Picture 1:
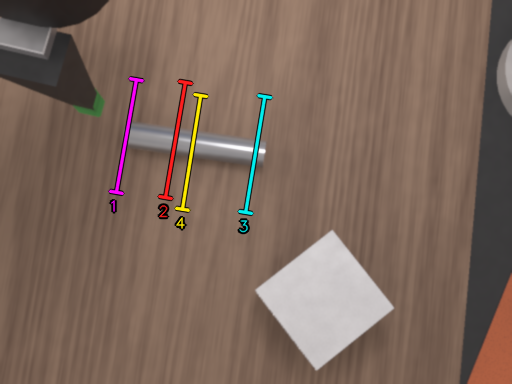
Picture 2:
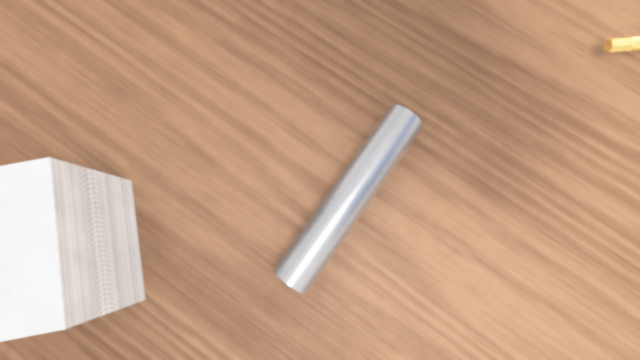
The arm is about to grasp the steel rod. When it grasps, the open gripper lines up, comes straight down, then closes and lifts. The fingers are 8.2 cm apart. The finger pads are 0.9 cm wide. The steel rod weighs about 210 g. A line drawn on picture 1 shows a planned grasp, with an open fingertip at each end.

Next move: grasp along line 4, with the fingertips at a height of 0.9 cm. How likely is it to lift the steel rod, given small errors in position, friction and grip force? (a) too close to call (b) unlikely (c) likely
c
